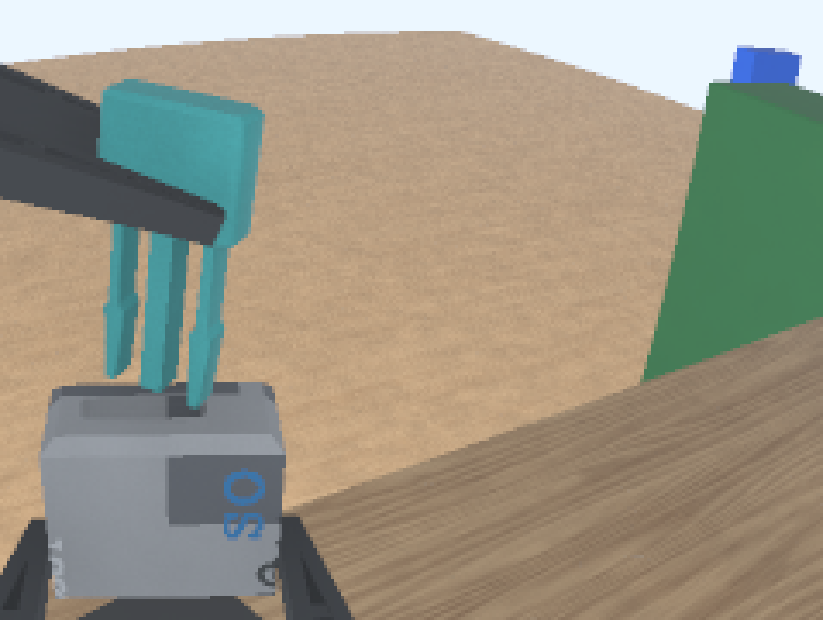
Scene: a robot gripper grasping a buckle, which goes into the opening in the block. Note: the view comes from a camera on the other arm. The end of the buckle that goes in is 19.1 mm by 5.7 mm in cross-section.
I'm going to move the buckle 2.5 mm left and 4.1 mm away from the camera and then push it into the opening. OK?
No. That move goes the wrong way. Swing the buckle's back end 5° left and 3° away from the camera, pivoting on its tip. Roll it 29° counterclockwise, as seen from its back end. Move the buckle 2.5 mm left and 4.1 mm toward the camera. Then guide it straight in.
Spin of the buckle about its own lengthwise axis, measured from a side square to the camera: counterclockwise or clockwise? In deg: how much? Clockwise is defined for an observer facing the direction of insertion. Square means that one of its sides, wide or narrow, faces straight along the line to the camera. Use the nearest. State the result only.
clockwise, 26°
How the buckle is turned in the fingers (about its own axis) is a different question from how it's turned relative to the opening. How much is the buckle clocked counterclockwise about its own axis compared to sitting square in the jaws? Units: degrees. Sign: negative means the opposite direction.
-29
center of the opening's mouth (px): [143, 406]
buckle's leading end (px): [158, 384]
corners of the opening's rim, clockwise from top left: [82, 397], [205, 395], [206, 417], [79, 419]
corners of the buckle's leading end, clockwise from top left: [104, 375], [121, 360], [212, 392], [197, 409]
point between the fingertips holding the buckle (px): [215, 199]
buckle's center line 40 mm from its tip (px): [177, 151]
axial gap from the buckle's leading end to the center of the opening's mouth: 1.8 mm
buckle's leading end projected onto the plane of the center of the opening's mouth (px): [158, 393]
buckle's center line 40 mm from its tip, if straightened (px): [153, 146]
